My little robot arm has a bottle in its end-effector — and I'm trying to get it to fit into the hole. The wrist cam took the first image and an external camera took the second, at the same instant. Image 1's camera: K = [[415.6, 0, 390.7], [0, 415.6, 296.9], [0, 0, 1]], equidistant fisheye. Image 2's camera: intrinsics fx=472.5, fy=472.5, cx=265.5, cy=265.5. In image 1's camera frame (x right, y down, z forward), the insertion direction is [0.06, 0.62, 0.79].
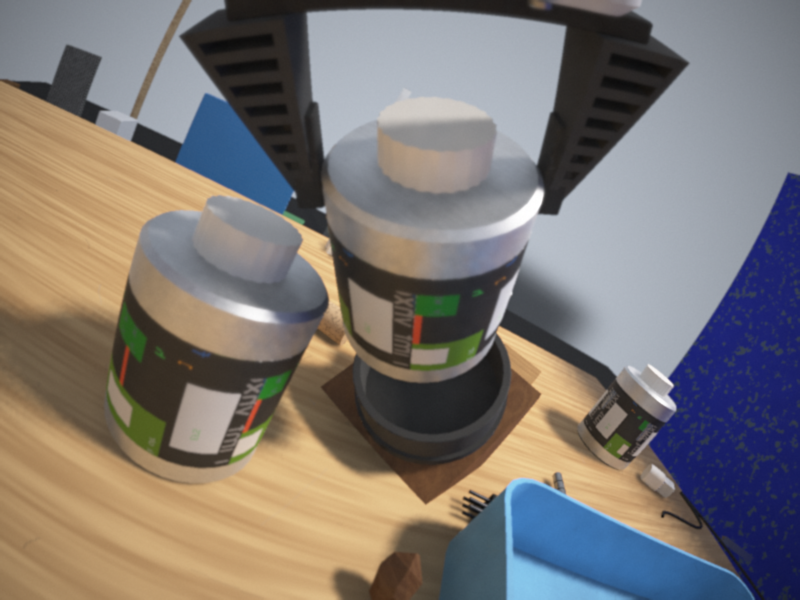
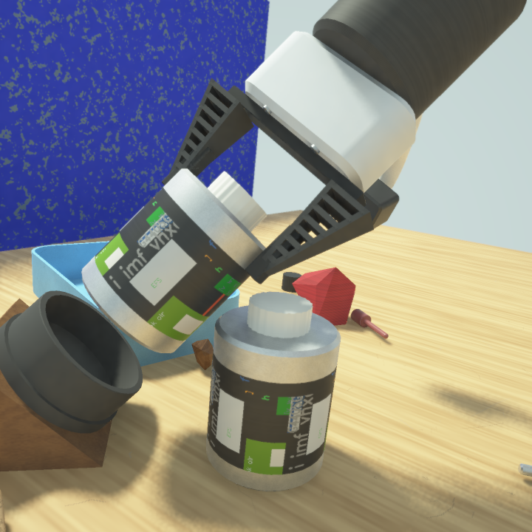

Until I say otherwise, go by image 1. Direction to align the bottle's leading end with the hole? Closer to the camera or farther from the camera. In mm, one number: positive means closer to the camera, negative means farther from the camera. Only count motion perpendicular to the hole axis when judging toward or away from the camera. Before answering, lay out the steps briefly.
Image 1: leading end at (420, 315), hole at (432, 366)
Image 2: leading end at (128, 311), hole at (95, 340)
Let g be the gap along the axis, d the offset away from image 1's camera, and s the offset to the right in image 1
s ≈ -5.4 mm
In image 1 it looks 20.0 mm out along the axis: 0.48 g + 0.88 d + 0.03 s = 20.0
In image 2 it looks 20.8 mm out along the axis: 0.92 g - 0.33 d + 0.2 s = 20.8
Solving: g = 26.8 mm, d = 8.3 mm
So: +8.3
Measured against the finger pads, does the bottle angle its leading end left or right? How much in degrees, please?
0°
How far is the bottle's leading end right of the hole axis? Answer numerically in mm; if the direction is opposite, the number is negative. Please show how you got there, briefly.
Leading end at (420, 315), hole at (432, 366)
Gap along the axis ≈ 26.8 mm
Pushed straight in, it lands at (420, 349)
Its miss has a component of 12.1 px left
Scale that way ≈ 2.24 px/mm
Offset = 12.1 / 2.24 = 5.4 mm
So: -5.4
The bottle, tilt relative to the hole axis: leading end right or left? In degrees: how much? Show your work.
Leading end at (420, 315)
50 mm back along its center line: (429, 219)
If it were straight, that would be at (418, 220)
The difference has a component of 10.7 px right
At about 3.26 px/mm, that's 10.7 / 3.26 = 3.3 mm
Its back end leans asin(3.3 / 50) = 4° that way, so its leading end points left
So: 4° left
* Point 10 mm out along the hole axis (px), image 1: (432, 354)
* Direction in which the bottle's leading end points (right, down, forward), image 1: [0.00, 0.62, 0.79]
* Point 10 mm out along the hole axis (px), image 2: (109, 328)
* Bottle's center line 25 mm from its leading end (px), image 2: (163, 276)
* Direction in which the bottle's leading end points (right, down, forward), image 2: [-0.71, 0.71, 0.02]
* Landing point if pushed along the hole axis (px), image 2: (89, 346)
